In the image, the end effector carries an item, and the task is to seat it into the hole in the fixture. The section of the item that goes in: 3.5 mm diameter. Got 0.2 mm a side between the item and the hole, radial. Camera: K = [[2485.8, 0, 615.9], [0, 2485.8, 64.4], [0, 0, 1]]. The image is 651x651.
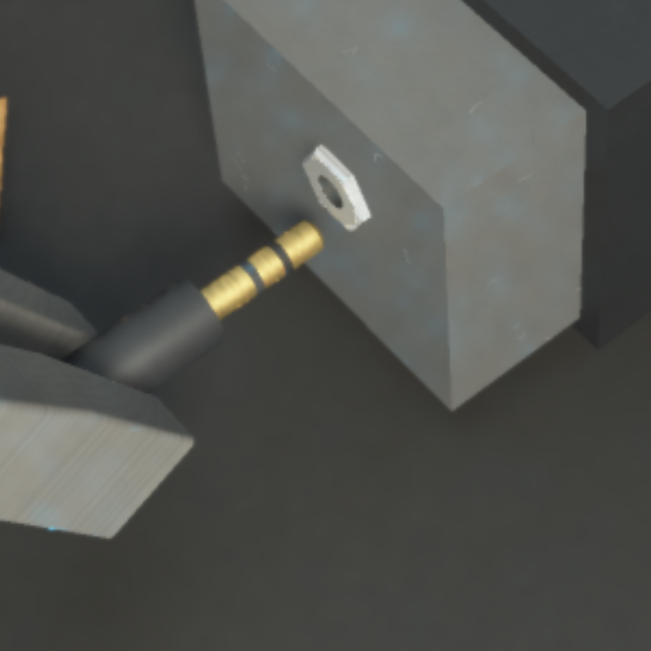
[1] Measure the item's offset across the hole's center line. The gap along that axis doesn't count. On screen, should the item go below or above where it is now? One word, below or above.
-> above
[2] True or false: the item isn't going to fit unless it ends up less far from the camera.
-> True
